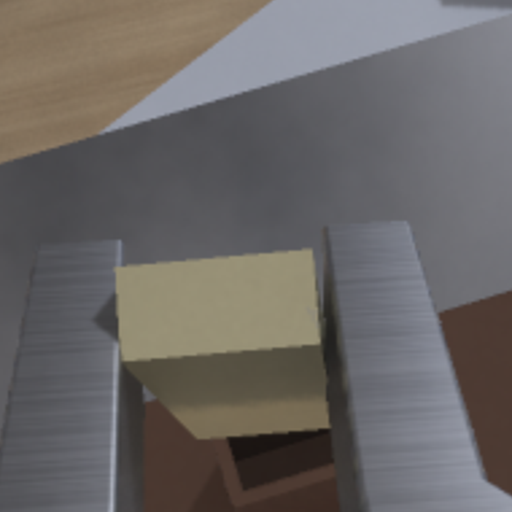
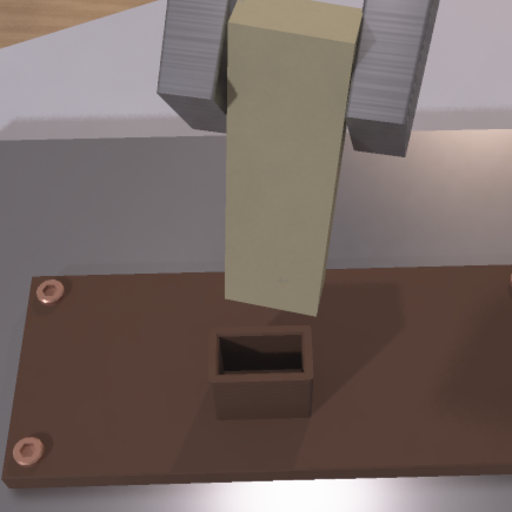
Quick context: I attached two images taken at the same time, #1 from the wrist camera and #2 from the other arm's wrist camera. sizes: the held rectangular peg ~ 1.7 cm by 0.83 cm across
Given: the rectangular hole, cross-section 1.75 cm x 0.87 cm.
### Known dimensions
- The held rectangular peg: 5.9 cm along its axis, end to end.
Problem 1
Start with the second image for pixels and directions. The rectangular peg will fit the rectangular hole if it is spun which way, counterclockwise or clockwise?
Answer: counterclockwise

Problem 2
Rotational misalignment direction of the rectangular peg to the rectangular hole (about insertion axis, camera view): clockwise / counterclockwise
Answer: clockwise

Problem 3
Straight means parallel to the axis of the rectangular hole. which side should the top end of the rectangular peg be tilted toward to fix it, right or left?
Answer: left

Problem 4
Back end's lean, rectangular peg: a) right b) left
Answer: a

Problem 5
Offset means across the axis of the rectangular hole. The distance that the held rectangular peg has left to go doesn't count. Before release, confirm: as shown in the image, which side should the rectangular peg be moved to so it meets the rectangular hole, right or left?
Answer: Left

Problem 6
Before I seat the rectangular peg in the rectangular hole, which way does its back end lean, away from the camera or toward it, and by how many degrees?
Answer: Away from the camera, by 8 degrees.

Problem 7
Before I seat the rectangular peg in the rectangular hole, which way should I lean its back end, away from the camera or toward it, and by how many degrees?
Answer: Toward the camera, by 8 degrees.
